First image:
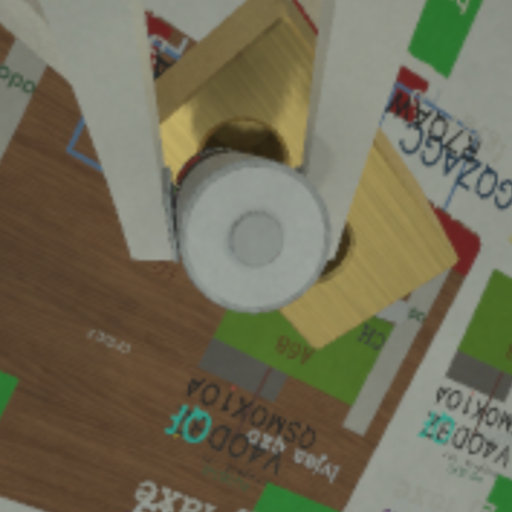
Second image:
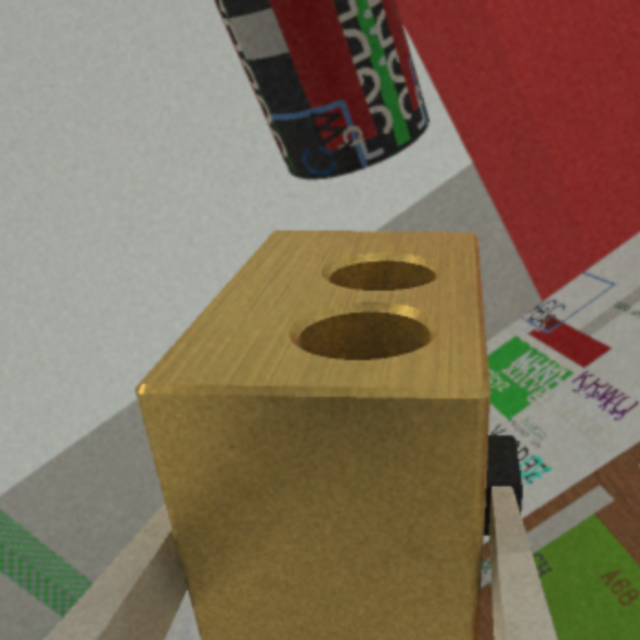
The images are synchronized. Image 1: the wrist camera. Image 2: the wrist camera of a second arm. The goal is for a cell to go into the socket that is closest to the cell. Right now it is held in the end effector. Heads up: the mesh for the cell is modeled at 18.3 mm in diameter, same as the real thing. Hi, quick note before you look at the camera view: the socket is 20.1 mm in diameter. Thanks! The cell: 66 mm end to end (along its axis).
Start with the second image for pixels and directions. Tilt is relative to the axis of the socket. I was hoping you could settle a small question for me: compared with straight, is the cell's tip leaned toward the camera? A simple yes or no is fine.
No
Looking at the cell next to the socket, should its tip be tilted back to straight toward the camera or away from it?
Its tip should be tilted back toward the camera.
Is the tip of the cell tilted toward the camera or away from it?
away
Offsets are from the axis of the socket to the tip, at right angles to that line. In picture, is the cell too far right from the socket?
Yes
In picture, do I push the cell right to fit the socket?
No
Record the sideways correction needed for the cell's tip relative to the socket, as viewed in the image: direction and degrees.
Left, 17.2°
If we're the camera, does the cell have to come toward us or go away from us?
away from us
